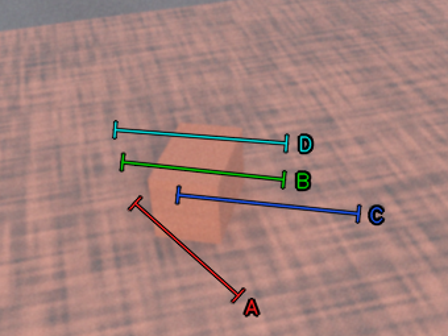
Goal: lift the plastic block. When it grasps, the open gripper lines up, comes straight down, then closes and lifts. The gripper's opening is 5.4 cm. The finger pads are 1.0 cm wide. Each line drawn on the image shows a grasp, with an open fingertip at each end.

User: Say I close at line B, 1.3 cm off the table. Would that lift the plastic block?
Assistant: Yes.
